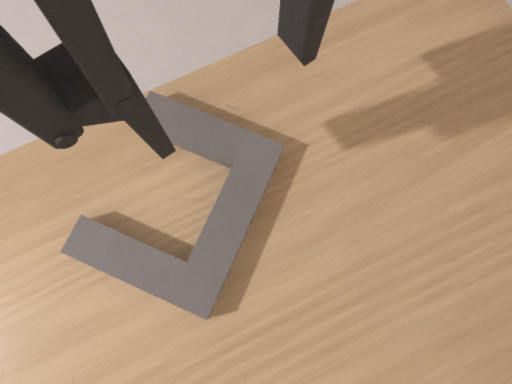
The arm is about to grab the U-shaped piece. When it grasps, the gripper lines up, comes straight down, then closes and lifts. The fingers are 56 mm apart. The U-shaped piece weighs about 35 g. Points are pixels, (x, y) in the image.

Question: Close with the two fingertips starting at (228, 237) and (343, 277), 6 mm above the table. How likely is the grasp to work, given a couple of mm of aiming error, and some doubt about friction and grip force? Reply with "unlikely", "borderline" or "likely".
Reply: unlikely
